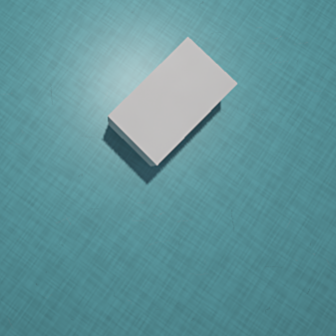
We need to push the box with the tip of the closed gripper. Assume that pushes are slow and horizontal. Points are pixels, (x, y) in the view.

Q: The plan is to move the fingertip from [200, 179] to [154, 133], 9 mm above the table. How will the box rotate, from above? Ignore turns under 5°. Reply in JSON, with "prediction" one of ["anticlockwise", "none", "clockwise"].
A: {"prediction": "clockwise"}
